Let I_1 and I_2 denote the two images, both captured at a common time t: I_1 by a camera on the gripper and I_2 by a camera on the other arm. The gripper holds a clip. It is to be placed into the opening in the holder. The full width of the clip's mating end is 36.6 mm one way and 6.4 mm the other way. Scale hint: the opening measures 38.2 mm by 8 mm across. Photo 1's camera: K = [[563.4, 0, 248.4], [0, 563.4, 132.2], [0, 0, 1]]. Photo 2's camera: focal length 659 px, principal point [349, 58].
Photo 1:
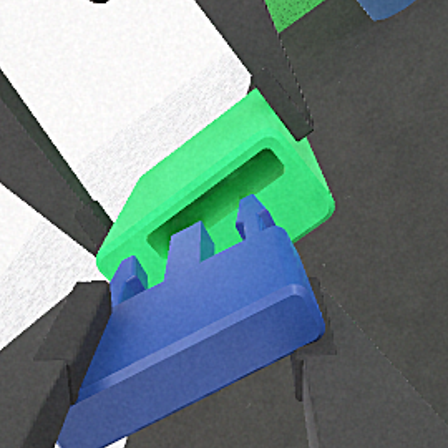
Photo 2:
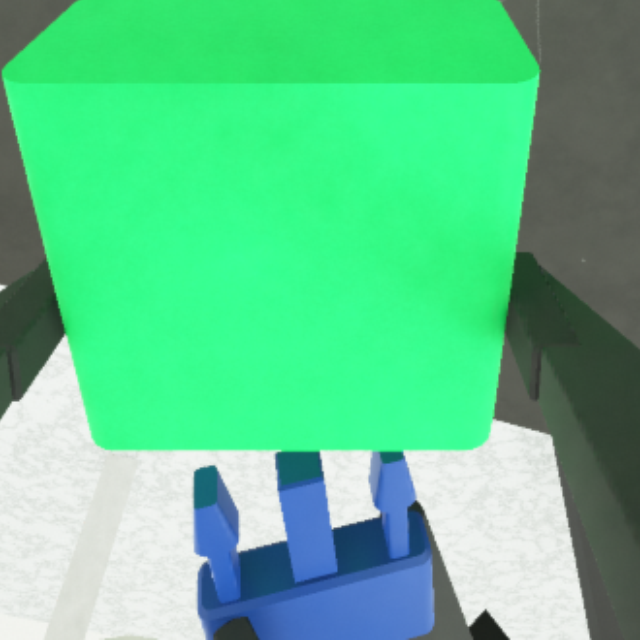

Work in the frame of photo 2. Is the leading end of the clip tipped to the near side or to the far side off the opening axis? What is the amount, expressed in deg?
Far side, 1°
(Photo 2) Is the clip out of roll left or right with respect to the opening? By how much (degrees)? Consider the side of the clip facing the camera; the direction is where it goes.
Right, 11°
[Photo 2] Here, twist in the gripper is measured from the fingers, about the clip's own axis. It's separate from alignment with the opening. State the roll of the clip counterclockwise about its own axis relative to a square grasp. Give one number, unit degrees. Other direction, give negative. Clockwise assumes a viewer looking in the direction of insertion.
26
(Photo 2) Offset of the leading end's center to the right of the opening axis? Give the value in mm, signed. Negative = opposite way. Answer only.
-5
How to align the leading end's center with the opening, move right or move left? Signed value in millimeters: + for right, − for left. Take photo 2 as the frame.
5
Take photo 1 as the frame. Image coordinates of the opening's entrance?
[214, 204]
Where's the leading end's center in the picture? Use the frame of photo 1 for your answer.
[193, 239]
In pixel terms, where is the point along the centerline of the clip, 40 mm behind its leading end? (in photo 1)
[186, 341]
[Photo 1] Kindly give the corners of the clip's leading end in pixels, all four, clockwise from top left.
[119, 261], [253, 193], [266, 217], [134, 285]
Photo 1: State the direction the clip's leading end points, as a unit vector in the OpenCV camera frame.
[-0.07, -0.20, 0.98]
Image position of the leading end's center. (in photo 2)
[298, 464]
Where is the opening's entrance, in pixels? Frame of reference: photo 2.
[330, 408]
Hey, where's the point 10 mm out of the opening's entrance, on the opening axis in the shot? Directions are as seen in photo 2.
[331, 452]
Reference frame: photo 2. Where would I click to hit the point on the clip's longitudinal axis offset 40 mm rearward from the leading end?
[322, 606]
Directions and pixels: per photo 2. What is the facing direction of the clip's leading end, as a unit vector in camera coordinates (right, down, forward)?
[-0.08, -0.91, -0.42]
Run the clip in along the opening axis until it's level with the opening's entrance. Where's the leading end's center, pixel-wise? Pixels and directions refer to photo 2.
[295, 409]
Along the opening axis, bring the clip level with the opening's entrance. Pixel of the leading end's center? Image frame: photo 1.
[197, 216]
